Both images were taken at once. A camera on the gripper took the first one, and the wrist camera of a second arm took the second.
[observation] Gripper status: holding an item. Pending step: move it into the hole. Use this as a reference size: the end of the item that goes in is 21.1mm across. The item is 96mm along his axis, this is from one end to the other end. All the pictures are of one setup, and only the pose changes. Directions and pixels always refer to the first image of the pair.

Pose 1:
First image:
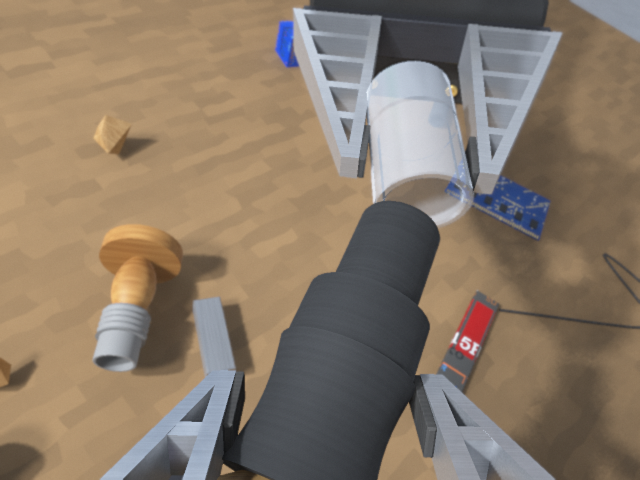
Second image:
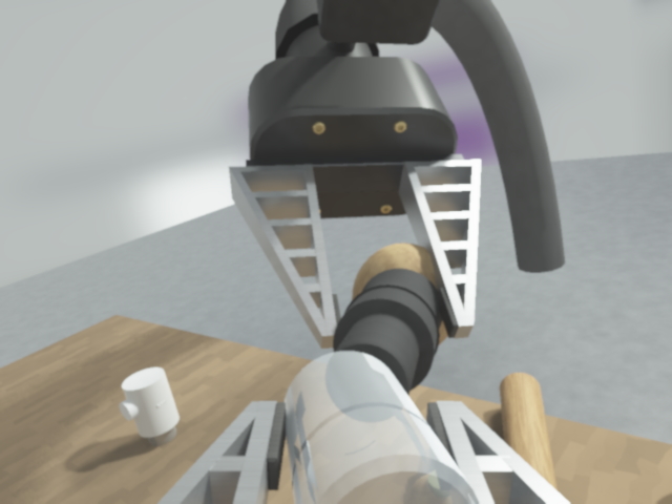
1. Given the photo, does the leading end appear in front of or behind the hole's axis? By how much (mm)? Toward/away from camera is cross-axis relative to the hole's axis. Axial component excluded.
in front, 3.2 mm
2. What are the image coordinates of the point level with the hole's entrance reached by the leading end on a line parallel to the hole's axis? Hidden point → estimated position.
[398, 201]

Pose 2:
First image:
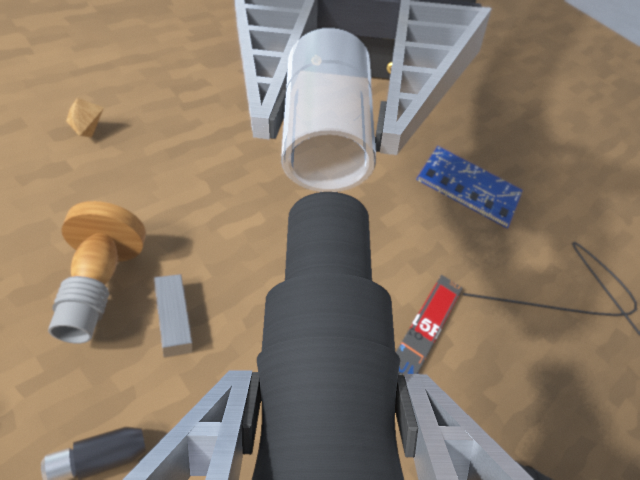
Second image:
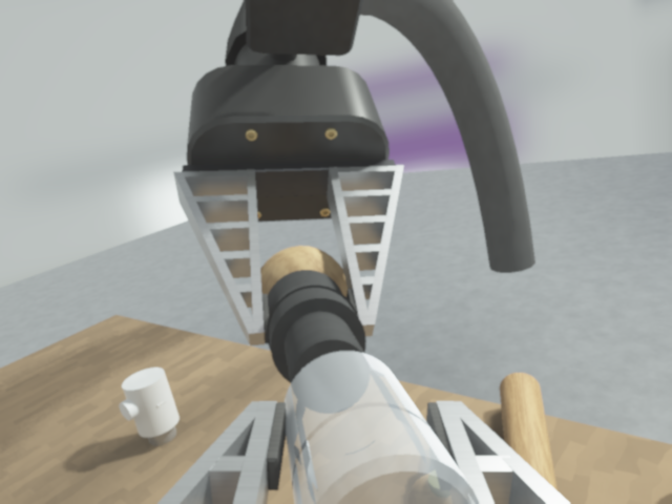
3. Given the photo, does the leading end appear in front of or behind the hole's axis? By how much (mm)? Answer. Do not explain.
0.0 mm
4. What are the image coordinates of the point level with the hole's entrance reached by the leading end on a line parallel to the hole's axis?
[328, 163]

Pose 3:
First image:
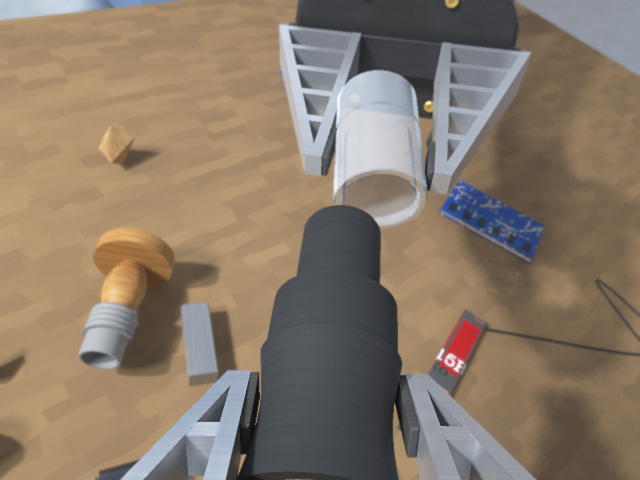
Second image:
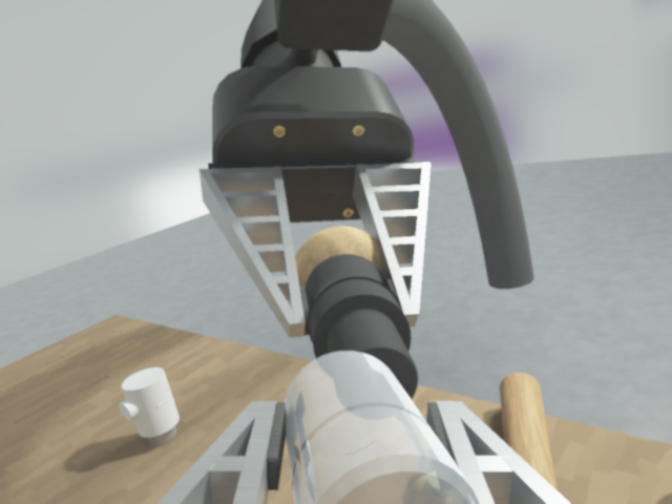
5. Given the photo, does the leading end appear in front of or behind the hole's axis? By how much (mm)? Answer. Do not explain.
in front, 0.9 mm
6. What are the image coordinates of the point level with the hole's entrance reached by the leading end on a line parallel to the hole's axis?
[343, 200]
